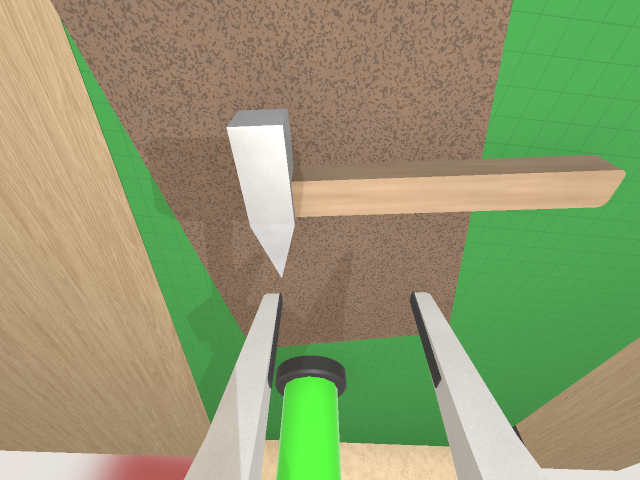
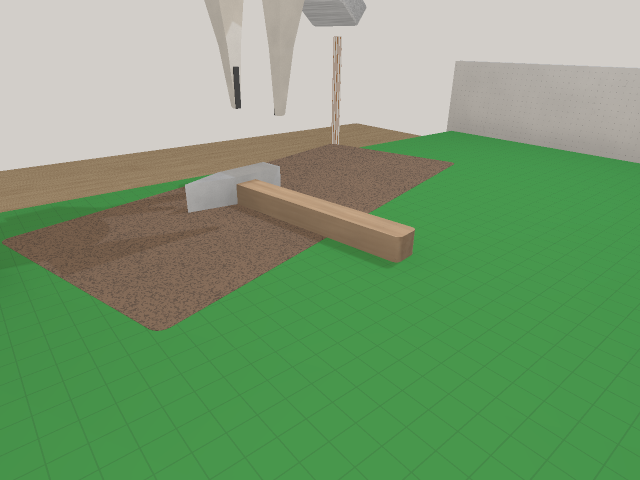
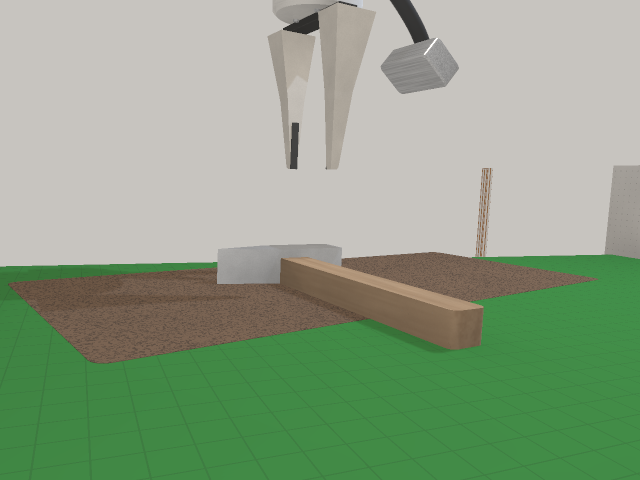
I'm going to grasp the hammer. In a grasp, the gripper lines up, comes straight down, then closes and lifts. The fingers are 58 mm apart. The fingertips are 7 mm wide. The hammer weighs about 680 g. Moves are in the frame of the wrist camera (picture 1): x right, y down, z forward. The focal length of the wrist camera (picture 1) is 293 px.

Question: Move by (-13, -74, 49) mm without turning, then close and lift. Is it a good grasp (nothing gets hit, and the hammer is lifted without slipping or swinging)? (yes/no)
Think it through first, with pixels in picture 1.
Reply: Open fingertips: (272, 163) and (365, 162)
Their height above the table: 14 mm
Way in: a finger hits the hammer at (269, 179).
Answer: no
